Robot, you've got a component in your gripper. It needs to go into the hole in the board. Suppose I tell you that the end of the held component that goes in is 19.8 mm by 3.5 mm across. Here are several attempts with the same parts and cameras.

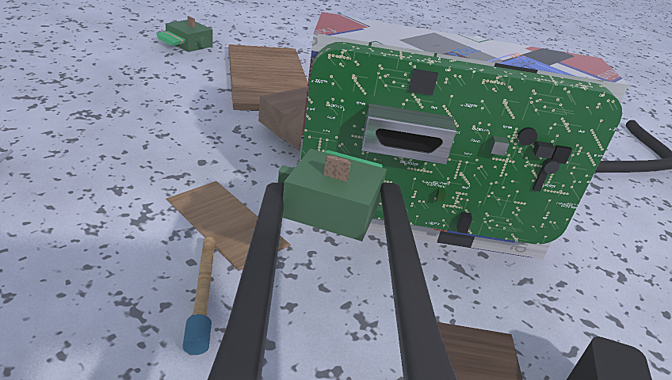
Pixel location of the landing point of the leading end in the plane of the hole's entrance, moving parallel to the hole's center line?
(354, 150)

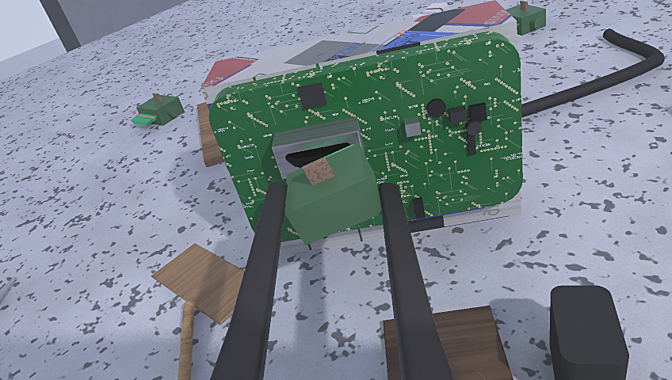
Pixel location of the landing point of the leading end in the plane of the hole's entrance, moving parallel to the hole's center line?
(329, 154)

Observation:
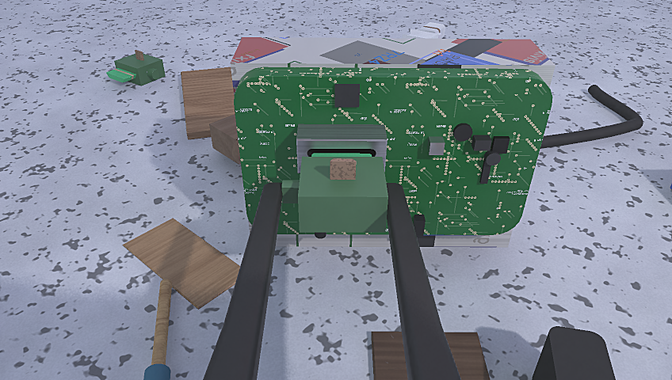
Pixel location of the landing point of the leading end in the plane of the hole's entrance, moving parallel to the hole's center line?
(341, 157)

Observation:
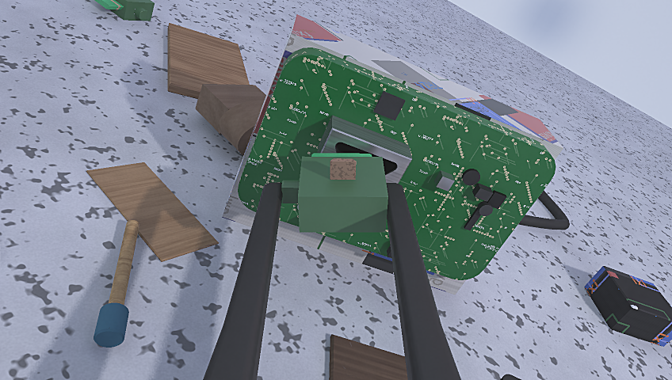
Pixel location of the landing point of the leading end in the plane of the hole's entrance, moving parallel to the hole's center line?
(341, 153)

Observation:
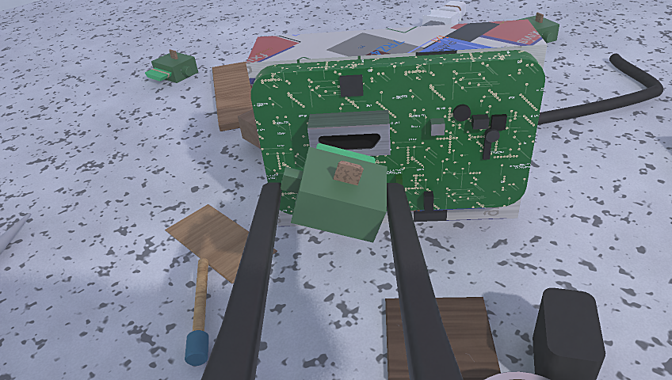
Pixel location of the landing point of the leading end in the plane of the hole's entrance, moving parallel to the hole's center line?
(346, 126)

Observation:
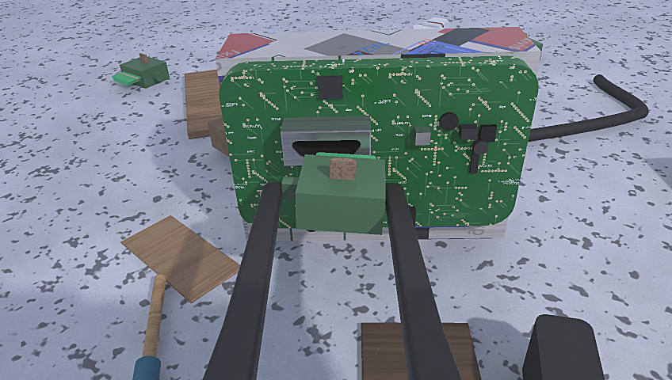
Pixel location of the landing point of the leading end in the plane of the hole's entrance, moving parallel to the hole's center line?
(346, 155)

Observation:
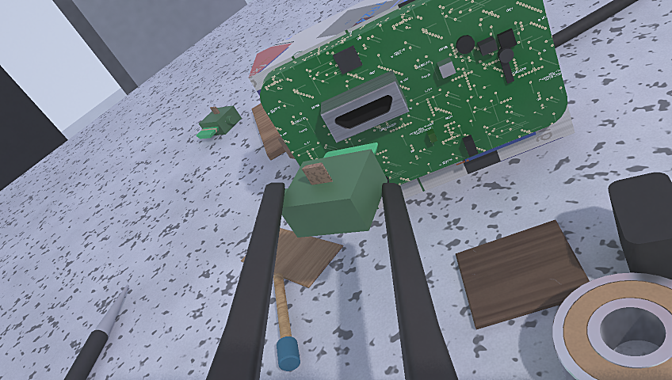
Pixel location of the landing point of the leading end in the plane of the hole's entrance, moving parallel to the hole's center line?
(351, 116)

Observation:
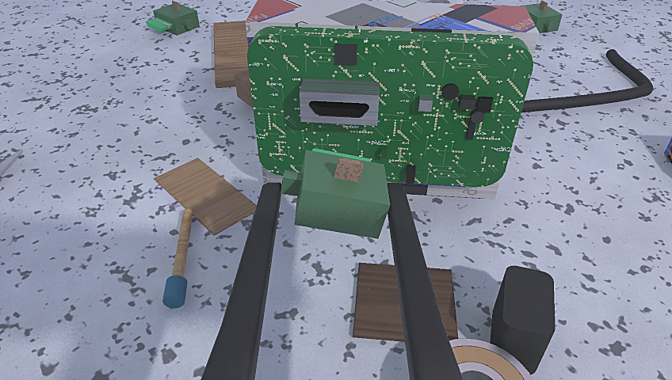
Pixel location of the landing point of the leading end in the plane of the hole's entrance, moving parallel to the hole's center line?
(347, 110)
